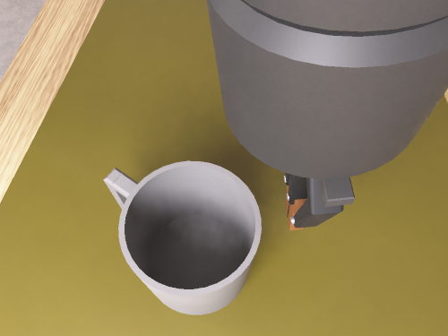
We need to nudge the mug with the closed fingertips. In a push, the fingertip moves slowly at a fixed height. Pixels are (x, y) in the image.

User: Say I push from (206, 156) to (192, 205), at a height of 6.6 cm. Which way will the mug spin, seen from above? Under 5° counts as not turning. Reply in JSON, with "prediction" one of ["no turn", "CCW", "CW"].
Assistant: {"prediction": "no turn"}
